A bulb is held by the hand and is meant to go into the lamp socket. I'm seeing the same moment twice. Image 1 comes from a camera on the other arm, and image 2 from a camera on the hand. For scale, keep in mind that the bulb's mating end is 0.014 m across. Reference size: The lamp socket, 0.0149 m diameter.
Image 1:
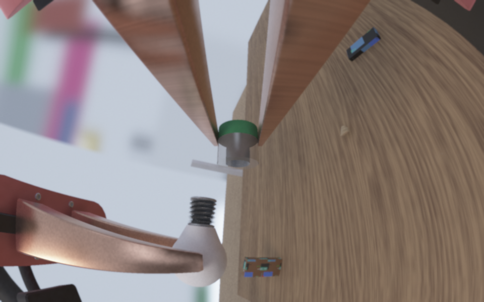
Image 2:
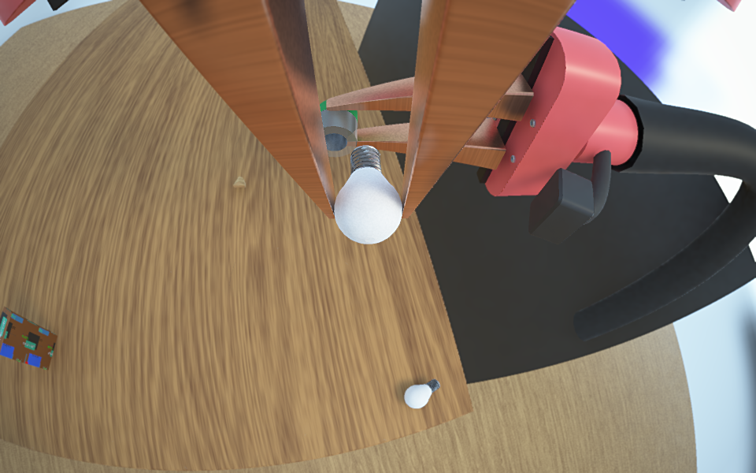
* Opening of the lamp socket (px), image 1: (237, 163)
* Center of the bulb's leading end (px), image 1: (203, 198)
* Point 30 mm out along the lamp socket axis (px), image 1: (237, 212)
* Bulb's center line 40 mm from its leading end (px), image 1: (197, 277)
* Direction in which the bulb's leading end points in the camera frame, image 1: [0.06, -0.92, 0.38]
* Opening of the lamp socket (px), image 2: (334, 142)
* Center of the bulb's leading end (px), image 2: (365, 155)
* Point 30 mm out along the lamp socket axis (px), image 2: (330, 186)
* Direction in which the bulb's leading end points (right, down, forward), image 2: [-0.07, -0.89, 0.45]
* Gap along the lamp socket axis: 24 mm
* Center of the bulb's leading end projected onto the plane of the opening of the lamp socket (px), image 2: (365, 119)
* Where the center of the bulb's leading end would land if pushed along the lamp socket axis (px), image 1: (206, 153)
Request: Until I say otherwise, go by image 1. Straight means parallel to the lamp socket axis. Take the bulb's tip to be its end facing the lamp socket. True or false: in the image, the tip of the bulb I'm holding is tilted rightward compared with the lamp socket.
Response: True
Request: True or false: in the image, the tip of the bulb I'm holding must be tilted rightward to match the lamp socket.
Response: False
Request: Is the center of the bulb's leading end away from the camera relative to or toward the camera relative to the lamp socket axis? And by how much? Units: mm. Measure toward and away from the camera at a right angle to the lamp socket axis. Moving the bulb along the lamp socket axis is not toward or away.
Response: Toward, 16 mm
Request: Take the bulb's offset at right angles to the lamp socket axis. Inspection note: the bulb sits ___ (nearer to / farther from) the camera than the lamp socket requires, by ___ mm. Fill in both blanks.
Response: Nearer to, 16 mm
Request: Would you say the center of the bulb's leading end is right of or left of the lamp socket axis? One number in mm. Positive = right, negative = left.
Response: -18
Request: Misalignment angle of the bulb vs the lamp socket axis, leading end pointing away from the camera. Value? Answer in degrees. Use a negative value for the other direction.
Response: 2
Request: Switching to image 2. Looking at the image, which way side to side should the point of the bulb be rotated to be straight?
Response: Right
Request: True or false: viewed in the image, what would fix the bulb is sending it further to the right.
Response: False
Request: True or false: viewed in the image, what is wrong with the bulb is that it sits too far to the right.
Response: True
